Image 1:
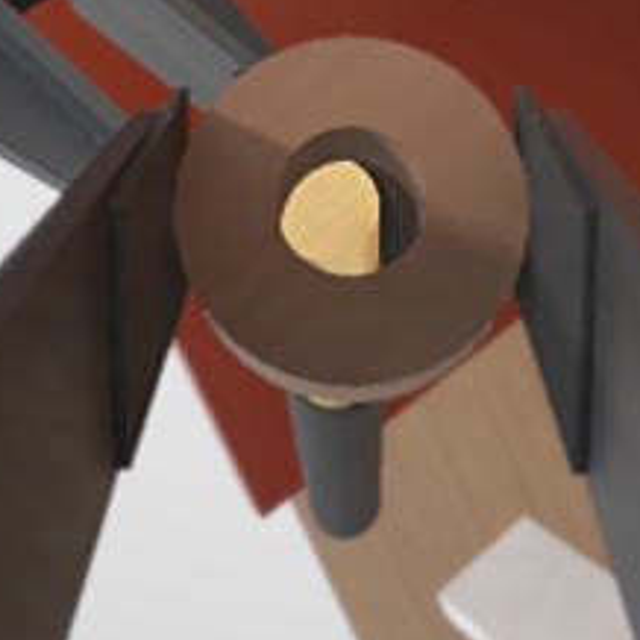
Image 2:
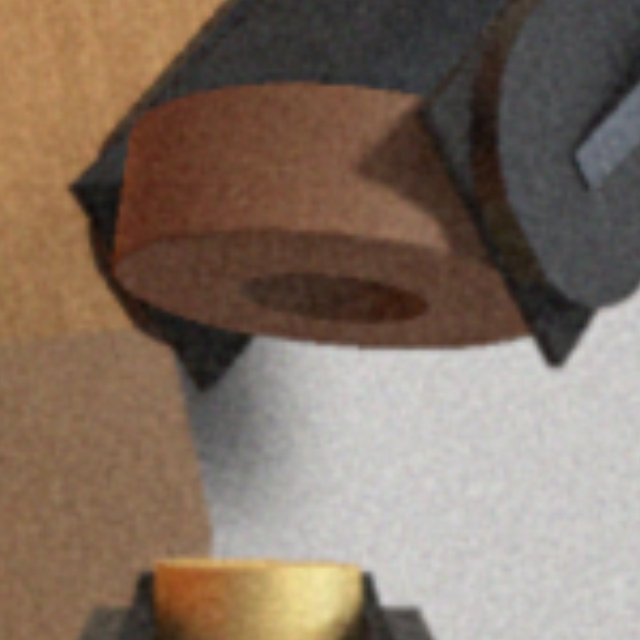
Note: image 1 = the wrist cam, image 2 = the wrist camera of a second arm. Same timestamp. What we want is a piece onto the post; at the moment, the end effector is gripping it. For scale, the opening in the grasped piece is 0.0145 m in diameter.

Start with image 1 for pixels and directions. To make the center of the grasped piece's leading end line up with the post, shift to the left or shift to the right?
left

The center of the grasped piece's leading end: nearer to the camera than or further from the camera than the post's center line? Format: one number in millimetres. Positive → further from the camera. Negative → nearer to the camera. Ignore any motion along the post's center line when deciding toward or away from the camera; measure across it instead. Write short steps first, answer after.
Image 1: leading end at (351, 228), post at (322, 205)
Image 2: leading end at (333, 299), post at (258, 563)
Let g be the gap along the axis, d the offset away from image 1's camera, and s the offset to the right in image 1
s ≈ 3.1 mm
In image 1 it looks -2.5 mm out along the axis: 0.42 g + 0.9 d - 0.02 s = -2.5
In image 2 it looks 20.0 mm out along the axis: 1.0 g - 0.03 d + 0.03 s = 20.0
Solving: g = 19.6 mm, d = -11.8 mm
Final answer: -11.8

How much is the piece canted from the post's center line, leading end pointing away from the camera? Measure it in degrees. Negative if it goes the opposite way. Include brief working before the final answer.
If it were straight, the piece would be seen about 24° from end-on
It's seen about 15° from end-on
Its back end leans 24 - 15 = 9° nearer to the camera, so its leading end points further from the camera
Final answer: +9
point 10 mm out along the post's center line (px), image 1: (320, 168)
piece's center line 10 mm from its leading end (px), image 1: (351, 200)
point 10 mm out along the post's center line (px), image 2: (260, 417)
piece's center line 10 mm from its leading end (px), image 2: (346, 175)
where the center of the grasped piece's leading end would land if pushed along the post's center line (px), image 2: (330, 558)
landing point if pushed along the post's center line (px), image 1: (353, 297)

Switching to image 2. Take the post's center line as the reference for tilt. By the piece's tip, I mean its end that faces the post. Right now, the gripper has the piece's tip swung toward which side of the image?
Left

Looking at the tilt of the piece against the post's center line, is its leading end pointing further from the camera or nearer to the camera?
nearer

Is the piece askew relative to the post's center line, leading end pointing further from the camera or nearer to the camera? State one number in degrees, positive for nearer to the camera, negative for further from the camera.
+7
